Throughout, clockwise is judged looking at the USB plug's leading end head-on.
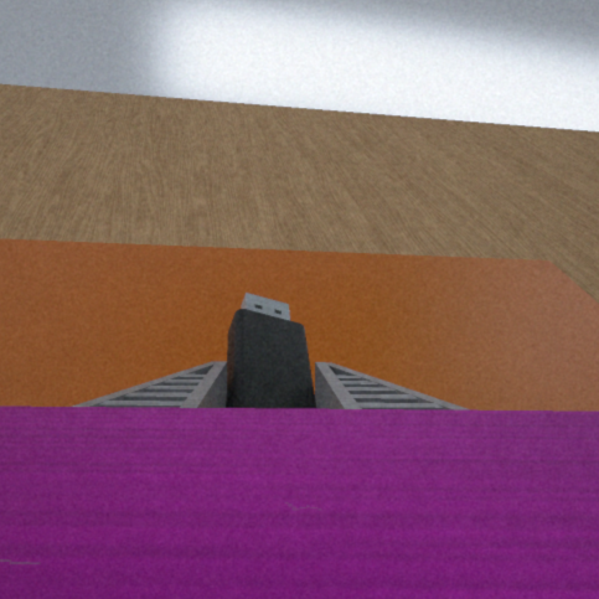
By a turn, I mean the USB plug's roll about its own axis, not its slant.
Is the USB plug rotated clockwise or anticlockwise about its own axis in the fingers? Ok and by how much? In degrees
18° anticlockwise
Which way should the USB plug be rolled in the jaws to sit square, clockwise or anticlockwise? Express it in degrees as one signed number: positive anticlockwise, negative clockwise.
-18
